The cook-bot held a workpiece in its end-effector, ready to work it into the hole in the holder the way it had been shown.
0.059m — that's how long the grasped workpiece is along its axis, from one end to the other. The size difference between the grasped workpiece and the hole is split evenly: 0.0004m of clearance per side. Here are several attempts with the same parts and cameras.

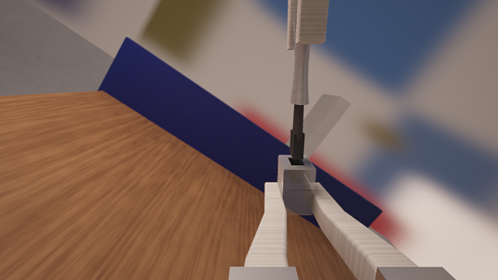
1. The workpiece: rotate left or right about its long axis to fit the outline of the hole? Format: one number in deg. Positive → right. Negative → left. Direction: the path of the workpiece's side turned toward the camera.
0
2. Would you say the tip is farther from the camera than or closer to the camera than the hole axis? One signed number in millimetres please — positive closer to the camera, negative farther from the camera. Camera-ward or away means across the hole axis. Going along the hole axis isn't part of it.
0.0
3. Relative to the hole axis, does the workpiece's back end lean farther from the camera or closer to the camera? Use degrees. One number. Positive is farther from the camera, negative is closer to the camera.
0
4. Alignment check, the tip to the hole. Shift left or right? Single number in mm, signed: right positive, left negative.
0.0
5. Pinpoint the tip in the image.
(296, 156)
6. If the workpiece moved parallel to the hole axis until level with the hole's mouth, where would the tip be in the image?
(295, 161)
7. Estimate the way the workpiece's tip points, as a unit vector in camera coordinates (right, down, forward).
[0.00, 0.97, 0.26]

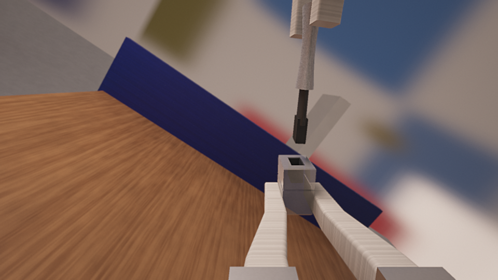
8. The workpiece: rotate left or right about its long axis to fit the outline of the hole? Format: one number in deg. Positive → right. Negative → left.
+2
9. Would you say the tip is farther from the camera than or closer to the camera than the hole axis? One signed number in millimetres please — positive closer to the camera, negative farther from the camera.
-4.9
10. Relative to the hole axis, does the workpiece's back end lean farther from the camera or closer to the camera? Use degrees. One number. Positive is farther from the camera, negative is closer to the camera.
-2
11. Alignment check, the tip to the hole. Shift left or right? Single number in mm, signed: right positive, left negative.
-0.8
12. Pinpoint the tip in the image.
(298, 140)
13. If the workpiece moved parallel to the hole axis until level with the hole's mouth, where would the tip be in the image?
(297, 157)
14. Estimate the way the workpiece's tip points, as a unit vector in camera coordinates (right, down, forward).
[-0.04, 0.95, 0.30]

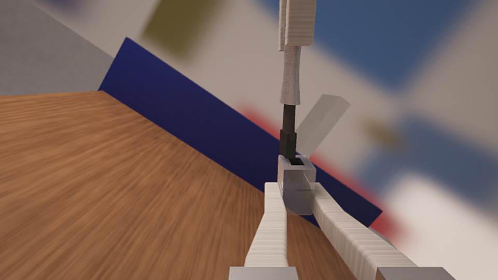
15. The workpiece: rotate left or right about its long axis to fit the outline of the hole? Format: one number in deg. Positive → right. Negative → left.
-12
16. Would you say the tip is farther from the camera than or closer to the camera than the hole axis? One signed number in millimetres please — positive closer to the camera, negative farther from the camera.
-1.5
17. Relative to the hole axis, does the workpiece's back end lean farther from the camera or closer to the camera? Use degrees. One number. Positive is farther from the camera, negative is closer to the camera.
0
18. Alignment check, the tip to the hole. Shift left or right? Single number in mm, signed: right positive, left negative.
+4.4
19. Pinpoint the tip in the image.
(287, 155)
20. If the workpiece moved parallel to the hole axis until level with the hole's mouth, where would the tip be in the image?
(286, 159)
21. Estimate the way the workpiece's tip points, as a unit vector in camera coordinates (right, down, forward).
[0.00, 0.97, 0.26]

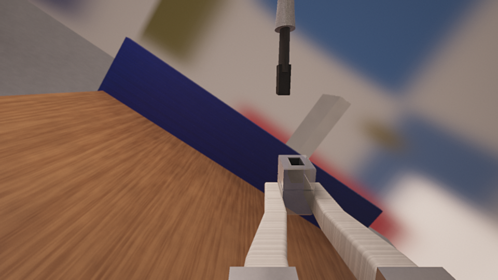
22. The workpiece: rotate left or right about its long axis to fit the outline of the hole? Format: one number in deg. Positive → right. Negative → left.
0
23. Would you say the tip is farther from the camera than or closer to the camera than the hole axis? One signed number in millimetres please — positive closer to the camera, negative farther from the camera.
+6.9
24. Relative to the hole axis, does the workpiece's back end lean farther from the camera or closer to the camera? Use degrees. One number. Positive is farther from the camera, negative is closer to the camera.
0
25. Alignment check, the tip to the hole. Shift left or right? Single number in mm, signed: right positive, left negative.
+7.3
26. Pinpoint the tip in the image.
(282, 94)
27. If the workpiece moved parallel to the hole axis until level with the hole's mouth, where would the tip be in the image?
(280, 165)
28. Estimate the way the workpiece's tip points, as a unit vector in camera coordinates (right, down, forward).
[0.00, 0.97, 0.25]
